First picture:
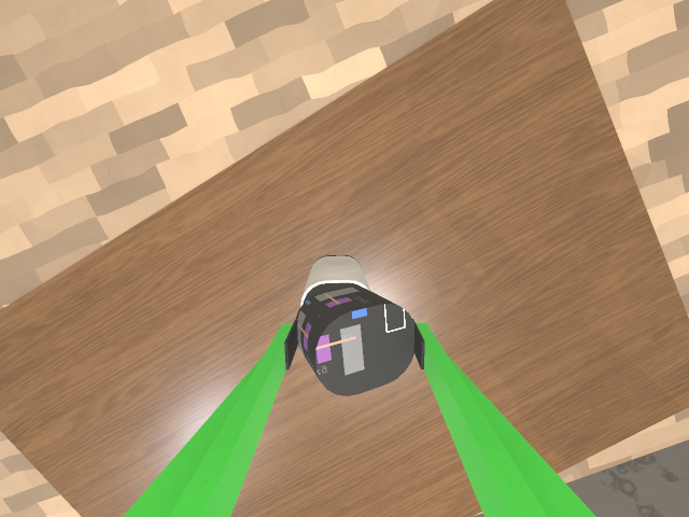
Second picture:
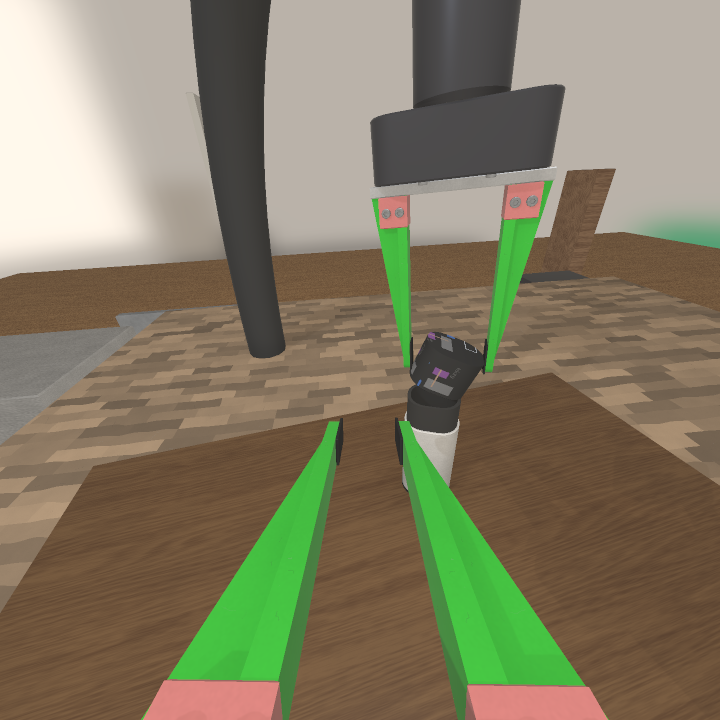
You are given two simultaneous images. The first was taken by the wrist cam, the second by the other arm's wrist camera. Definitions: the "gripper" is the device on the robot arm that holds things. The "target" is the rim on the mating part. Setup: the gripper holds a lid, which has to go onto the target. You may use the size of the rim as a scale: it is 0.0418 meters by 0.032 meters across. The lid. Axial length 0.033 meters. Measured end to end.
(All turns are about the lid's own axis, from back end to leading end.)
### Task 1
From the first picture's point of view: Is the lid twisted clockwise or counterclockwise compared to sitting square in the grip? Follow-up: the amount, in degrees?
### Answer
5 degrees counterclockwise
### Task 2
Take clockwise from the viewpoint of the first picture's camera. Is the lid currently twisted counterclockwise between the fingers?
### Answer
yes
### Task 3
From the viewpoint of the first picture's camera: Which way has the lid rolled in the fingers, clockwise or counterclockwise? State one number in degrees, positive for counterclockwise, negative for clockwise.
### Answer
5
